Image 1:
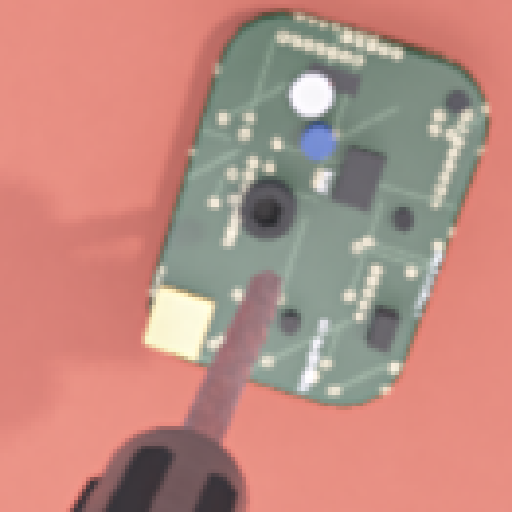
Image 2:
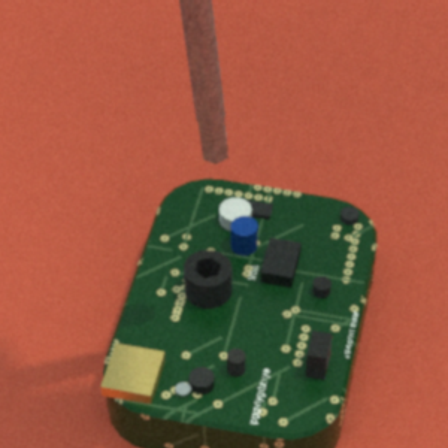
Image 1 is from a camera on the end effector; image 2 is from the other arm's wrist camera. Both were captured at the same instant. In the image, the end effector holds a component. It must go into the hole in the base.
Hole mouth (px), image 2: (207, 267)
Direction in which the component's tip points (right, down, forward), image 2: [0.02, 0.55, 0.84]
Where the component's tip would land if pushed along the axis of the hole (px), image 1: (277, 236)
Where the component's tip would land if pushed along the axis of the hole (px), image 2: (217, 283)
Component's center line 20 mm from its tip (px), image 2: (205, 74)

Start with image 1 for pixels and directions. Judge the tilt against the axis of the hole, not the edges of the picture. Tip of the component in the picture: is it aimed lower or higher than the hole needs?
higher

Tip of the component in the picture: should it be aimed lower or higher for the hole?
lower

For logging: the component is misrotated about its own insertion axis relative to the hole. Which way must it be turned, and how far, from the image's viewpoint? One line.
clockwise 14 degrees
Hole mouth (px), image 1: (267, 212)
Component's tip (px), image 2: (215, 154)
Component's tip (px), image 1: (267, 284)
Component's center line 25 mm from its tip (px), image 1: (244, 338)

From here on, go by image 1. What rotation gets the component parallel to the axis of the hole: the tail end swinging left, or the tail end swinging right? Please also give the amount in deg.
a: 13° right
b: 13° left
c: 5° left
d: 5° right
d

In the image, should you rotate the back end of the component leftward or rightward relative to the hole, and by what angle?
Rightward, 5°

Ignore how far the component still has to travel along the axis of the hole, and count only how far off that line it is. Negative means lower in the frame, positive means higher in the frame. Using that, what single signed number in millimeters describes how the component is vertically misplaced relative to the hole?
-4.1 mm

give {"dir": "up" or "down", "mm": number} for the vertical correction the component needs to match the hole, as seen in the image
{"dir": "up", "mm": 4.1}
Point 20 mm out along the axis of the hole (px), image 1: (261, 236)
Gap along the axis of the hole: 35.6 mm

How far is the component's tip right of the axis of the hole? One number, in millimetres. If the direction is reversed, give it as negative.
1.8

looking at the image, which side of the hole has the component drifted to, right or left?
right

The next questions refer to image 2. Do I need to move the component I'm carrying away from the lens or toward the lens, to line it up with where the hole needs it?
I need to move it away from the lens.

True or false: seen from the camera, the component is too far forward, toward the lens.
True
